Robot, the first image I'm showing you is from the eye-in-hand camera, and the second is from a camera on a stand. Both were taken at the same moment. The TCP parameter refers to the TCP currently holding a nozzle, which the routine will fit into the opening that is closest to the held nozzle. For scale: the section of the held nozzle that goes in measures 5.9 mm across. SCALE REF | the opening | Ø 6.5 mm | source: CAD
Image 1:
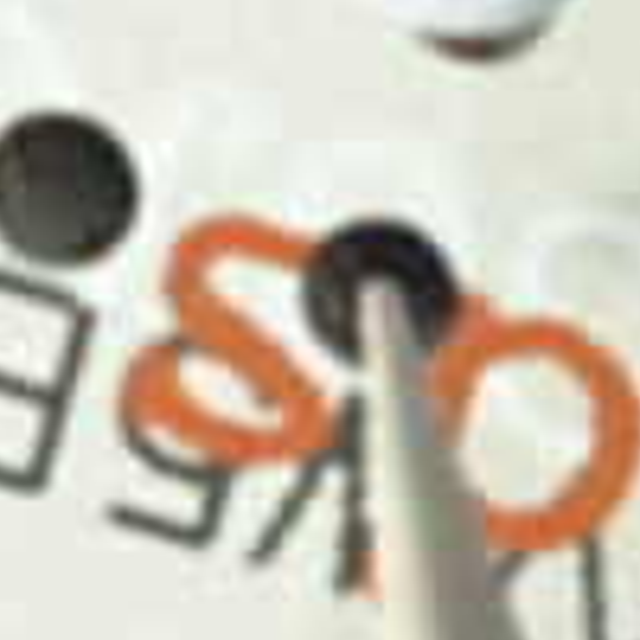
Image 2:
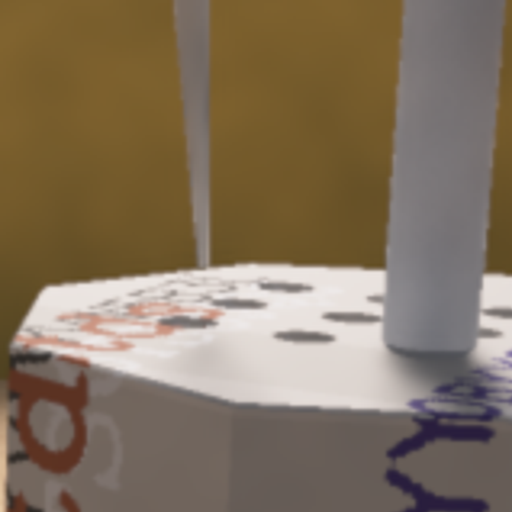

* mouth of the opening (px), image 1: [379, 296]
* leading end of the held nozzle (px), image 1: [380, 295]
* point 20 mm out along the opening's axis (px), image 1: [323, 424]
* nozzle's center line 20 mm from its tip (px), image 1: [416, 469]
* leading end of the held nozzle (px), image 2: [203, 265]
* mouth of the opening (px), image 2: [187, 322]
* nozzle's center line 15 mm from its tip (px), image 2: [197, 122]
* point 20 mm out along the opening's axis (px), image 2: [196, 128]
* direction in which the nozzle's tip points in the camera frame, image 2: [0.09, 0.92, 0.37]
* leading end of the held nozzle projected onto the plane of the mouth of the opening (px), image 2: [200, 324]
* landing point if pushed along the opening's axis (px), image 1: [395, 259]
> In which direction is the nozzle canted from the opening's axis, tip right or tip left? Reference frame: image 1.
left
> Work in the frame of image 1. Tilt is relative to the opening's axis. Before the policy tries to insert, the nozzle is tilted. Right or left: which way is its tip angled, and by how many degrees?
Left, 9.0 degrees
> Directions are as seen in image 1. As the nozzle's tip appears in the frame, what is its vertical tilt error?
Tip tilted up
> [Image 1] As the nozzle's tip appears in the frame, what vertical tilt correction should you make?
Tip tilted down
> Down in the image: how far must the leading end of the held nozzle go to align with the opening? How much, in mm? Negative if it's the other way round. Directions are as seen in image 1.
1
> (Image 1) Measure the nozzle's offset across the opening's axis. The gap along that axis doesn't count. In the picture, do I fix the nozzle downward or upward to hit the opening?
Fix it downward in the picture.
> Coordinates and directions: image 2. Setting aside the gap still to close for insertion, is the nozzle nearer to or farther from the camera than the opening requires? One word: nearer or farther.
nearer
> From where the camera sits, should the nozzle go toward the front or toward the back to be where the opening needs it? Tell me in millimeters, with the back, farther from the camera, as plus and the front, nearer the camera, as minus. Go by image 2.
+1 mm
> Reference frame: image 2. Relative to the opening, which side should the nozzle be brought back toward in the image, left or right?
Left
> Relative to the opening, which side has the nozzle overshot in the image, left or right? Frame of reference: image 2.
Right
